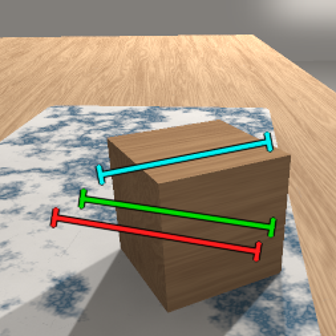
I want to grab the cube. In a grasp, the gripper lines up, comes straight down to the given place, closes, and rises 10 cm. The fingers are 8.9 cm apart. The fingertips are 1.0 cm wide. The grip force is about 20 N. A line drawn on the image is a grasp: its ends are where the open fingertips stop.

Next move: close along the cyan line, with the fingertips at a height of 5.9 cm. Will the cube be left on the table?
No.
